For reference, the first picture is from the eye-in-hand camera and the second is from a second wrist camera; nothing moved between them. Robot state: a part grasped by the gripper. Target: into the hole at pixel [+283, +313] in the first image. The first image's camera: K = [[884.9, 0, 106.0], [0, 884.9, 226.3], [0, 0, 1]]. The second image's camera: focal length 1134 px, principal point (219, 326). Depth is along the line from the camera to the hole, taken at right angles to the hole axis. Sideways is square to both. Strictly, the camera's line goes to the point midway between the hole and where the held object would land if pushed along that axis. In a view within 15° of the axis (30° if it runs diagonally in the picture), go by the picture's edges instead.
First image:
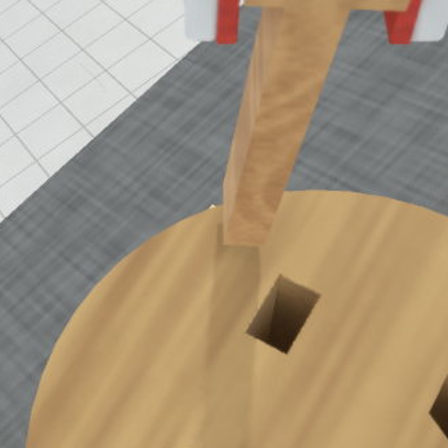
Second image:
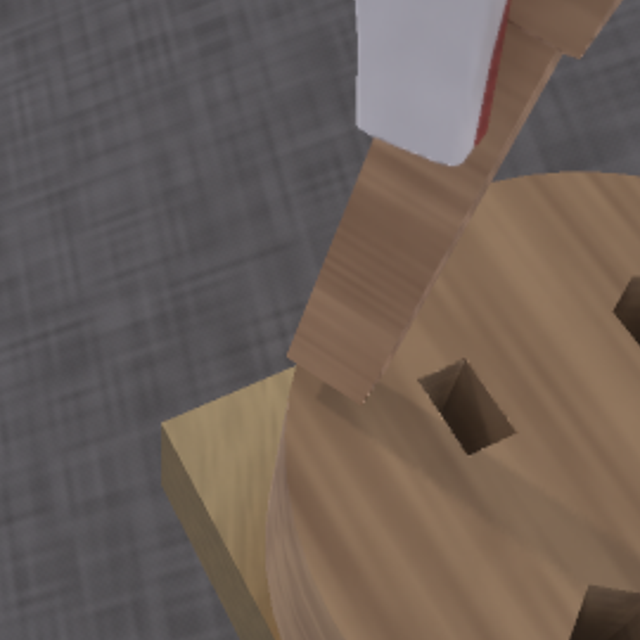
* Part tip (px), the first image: (243, 214)
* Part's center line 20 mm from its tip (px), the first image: (266, 135)
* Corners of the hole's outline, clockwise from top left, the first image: (279, 274), (320, 295), (286, 354), (245, 332)
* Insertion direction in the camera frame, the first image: [0.09, 0.49, 0.87]
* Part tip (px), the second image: (336, 363)
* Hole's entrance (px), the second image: (467, 405)
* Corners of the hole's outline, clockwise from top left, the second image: (418, 379), (465, 358), (517, 432), (468, 455)
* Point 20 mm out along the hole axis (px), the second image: (521, 294)
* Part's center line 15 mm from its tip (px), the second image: (378, 275)
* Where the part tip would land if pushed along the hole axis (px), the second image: (333, 376)
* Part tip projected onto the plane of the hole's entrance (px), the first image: (242, 225)

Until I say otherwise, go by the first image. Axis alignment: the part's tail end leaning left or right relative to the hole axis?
Right

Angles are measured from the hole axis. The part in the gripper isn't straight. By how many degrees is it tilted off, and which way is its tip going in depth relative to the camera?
4°, tip away from the camera

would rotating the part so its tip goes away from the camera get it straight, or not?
no

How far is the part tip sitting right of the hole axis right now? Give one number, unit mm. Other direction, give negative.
-6.5

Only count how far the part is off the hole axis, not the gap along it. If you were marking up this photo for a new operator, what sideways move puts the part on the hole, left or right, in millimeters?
Right, 6.5 mm

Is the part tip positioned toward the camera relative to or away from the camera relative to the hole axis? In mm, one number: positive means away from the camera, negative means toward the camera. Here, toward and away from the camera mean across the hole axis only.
11.6

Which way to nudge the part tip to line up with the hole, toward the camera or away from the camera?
Toward

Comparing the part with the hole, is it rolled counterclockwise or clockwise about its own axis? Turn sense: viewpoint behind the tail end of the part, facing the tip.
Counterclockwise

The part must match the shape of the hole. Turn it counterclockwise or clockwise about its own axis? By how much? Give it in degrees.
29° clockwise

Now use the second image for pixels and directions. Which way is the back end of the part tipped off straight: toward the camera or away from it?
The back end is tipped away from the camera.

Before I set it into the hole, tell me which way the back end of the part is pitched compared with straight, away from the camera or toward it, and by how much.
Away from the camera by 3°

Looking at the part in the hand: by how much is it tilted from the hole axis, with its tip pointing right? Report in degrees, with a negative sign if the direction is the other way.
-6
